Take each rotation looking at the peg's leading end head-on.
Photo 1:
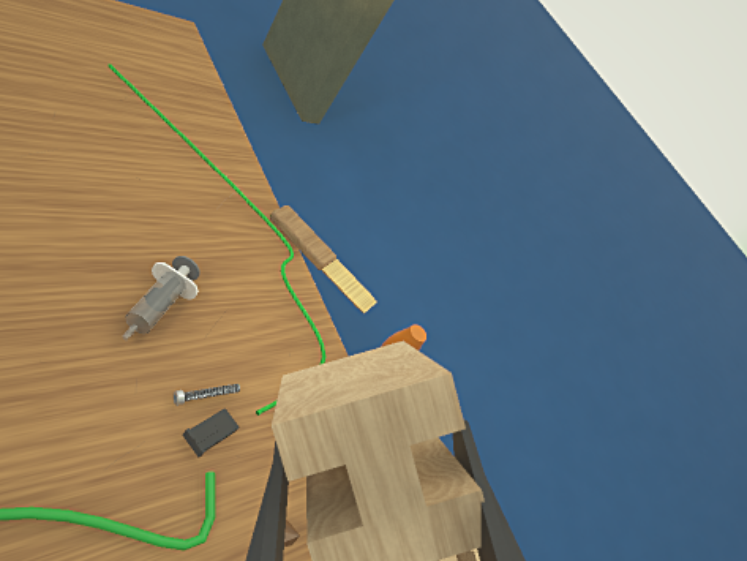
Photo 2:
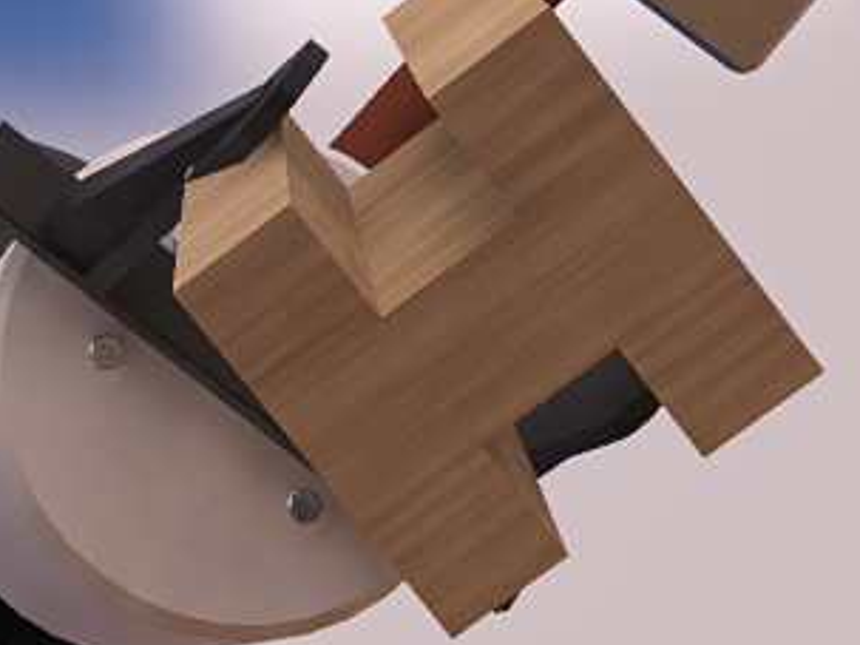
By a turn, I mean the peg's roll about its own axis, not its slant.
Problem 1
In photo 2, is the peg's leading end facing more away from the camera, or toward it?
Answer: toward
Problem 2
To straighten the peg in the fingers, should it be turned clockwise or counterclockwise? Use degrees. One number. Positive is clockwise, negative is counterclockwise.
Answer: -14
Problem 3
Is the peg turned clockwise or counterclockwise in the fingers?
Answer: clockwise
